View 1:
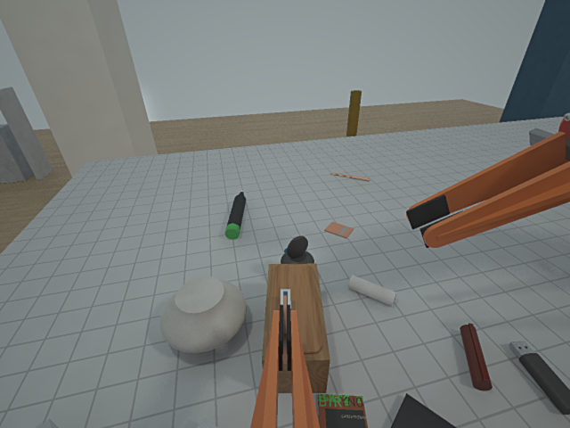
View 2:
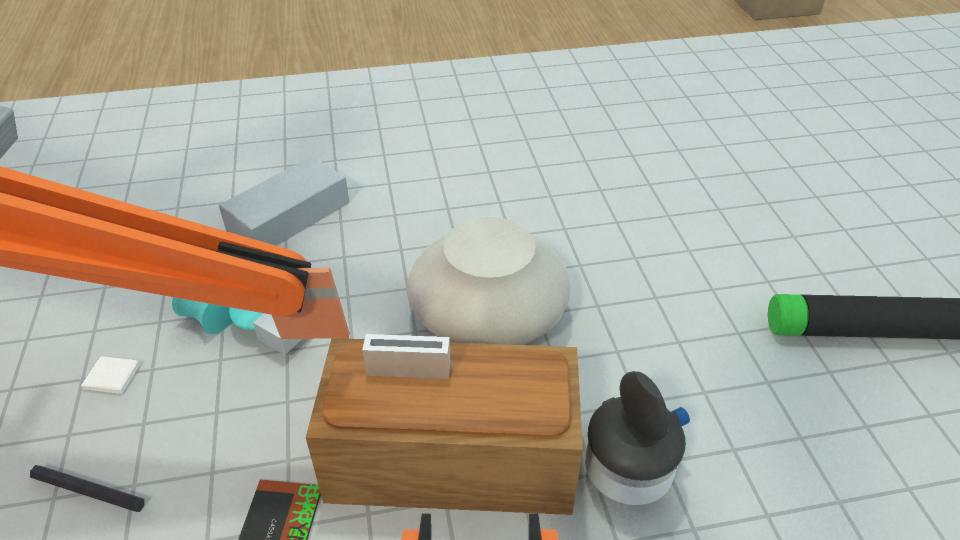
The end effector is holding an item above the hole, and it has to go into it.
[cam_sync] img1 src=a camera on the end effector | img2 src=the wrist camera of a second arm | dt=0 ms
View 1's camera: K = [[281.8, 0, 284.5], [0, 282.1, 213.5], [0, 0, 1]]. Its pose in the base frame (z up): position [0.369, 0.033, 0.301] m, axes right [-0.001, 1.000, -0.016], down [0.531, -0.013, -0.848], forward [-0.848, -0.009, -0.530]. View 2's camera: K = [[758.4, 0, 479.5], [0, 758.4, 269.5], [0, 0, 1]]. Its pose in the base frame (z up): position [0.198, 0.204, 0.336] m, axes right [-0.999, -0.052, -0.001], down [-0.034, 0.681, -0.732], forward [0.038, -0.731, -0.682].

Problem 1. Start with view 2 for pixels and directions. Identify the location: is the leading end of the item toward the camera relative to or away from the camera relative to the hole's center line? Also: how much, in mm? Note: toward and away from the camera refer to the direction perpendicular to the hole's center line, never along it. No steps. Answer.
away, 9.1 mm
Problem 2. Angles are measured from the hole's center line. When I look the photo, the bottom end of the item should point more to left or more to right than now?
left
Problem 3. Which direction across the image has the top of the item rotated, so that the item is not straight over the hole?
Left
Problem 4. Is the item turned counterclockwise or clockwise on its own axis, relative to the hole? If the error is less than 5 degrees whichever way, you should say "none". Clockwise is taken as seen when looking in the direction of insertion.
none
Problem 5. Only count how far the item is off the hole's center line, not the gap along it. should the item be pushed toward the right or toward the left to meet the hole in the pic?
toward the right
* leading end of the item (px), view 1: (284, 344)
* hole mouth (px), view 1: (285, 304)
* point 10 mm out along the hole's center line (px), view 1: (285, 294)
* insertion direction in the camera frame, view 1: [0.02, 0.85, 0.53]
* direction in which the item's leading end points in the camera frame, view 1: [0.00, 0.80, 0.59]
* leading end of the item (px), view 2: (315, 336)
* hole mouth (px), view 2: (406, 343)
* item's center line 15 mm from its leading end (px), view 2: (305, 307)
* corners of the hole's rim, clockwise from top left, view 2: (370, 338), (442, 341), (441, 348), (369, 345)
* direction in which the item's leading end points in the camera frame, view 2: [0.08, 0.72, 0.69]
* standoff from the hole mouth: 1.4 mm
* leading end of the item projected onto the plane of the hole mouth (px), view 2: (316, 339)
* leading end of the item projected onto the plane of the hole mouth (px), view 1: (285, 345)
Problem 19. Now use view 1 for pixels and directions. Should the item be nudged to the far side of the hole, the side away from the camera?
Yes
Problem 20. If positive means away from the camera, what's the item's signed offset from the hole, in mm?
-31.5 mm
